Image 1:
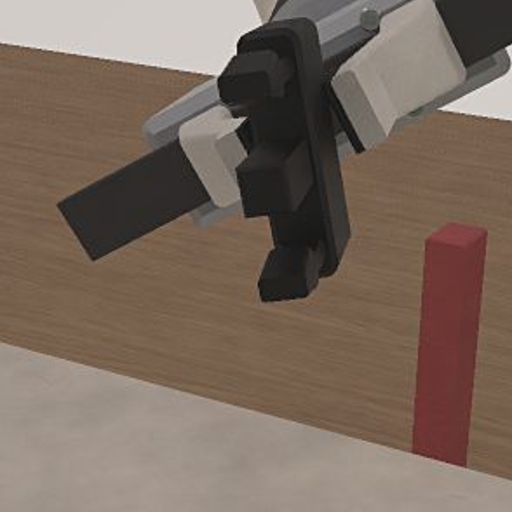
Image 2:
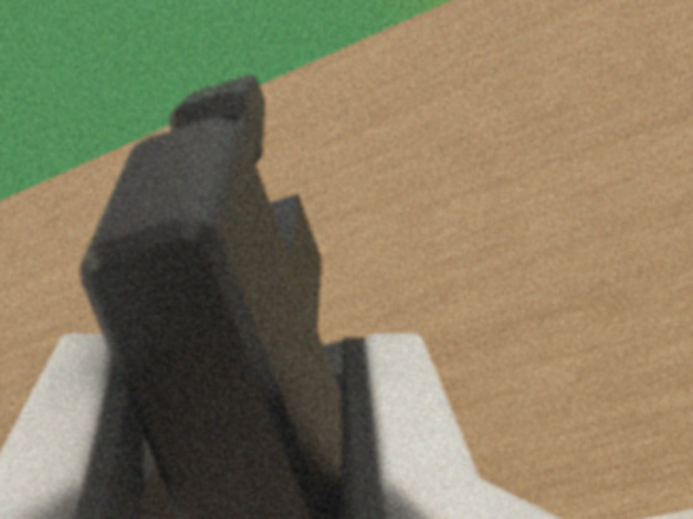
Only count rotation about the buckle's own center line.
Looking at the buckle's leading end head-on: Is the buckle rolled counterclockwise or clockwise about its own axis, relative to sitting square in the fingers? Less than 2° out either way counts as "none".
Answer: Clockwise
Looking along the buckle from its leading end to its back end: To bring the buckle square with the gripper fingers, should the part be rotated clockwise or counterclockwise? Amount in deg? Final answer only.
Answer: 19° counterclockwise
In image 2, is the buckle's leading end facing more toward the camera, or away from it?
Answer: Away
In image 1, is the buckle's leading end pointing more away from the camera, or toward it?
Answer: Toward
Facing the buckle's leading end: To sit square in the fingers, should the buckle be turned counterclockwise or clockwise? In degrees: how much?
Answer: 19° counterclockwise
